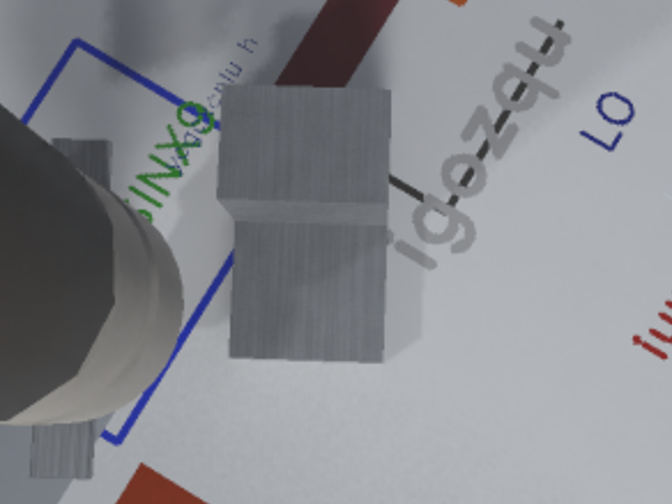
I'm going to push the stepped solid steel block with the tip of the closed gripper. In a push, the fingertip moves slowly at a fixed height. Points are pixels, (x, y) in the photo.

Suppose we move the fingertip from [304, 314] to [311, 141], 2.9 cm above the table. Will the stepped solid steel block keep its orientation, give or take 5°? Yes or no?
Yes
